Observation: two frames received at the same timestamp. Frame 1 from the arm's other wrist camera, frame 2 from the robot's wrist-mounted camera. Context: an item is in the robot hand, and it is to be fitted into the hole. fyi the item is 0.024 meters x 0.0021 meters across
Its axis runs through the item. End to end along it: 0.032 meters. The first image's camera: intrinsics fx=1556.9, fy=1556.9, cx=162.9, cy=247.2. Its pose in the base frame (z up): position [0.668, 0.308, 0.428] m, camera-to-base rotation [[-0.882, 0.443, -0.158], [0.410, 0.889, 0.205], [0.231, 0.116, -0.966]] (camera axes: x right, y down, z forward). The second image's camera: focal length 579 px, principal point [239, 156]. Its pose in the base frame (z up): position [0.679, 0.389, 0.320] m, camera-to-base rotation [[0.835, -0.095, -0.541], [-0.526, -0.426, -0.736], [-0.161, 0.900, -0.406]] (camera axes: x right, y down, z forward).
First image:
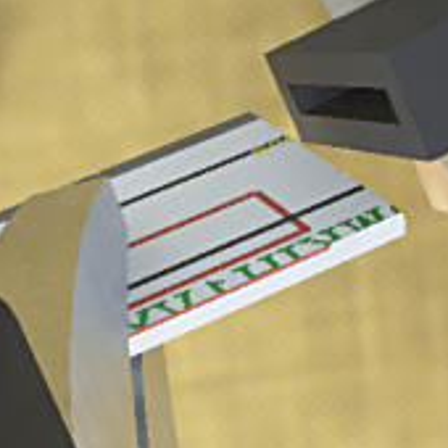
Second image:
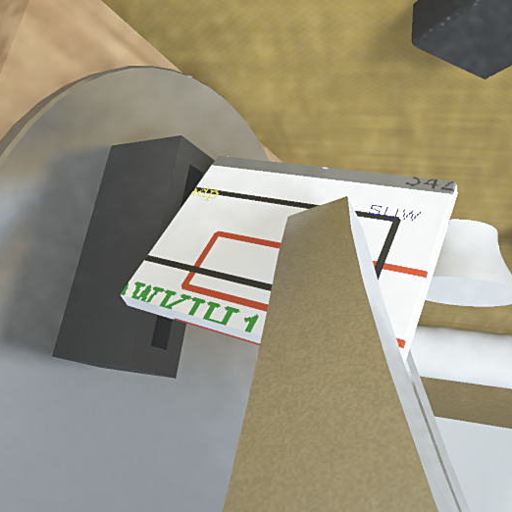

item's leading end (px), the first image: [324, 167]
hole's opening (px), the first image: [338, 102]
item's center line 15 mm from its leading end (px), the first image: [175, 230]
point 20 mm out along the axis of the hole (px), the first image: [131, 205]
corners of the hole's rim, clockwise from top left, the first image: [285, 83], [385, 88], [400, 125], [299, 114]
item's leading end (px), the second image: [175, 223]
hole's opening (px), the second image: [178, 252]
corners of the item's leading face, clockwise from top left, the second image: [217, 155], [222, 166], [126, 304], [118, 294]
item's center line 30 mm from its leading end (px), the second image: [410, 268]
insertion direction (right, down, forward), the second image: [-0.84, 0.10, 0.54]
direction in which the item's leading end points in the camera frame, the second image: [-0.85, -0.09, 0.53]
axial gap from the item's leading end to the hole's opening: 0.003 m
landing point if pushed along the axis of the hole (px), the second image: [159, 224]
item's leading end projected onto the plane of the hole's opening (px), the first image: [351, 153]

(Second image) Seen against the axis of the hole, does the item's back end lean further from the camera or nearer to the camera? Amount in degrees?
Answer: further, 2 degrees

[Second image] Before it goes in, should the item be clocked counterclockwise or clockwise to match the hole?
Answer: counterclockwise

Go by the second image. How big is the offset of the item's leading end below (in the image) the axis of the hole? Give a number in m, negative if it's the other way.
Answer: -0.004

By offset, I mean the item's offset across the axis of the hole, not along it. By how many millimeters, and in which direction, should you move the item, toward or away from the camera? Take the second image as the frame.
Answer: 4 mm away from the camera

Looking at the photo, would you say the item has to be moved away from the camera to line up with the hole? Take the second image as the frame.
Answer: Yes
